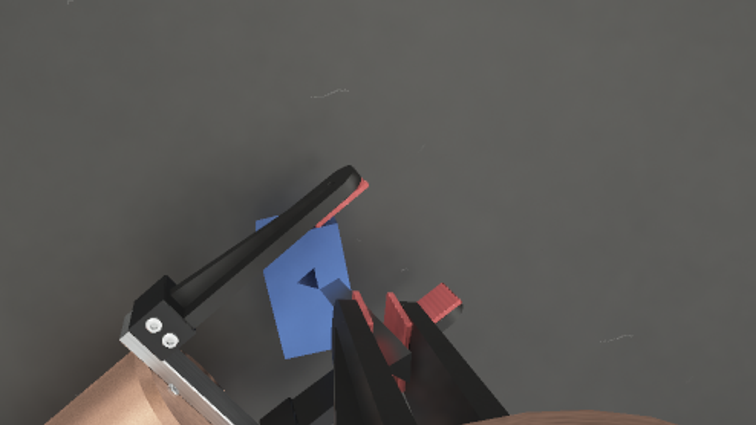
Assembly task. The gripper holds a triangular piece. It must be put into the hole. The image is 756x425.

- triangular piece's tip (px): (332, 288)
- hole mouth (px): (309, 280)
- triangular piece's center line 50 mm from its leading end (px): (373, 336)
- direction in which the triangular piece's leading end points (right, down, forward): [-0.09, -0.23, 0.97]
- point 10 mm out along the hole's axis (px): (312, 289)
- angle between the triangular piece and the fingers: 7°
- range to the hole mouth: 24.0 cm
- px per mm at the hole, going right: 2.6
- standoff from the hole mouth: 2.8 cm
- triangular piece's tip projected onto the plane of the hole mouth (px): (323, 262)

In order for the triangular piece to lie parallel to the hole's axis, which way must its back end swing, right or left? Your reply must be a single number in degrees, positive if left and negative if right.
7

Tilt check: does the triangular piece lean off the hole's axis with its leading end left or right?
left

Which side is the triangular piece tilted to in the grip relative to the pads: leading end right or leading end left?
left

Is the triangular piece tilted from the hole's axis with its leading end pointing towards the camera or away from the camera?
away

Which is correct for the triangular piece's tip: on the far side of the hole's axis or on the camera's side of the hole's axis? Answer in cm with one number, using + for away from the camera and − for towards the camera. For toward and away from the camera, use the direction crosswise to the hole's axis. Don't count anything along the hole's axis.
-0.5

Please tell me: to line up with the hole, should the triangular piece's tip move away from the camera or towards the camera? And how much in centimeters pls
away, 0.5 cm
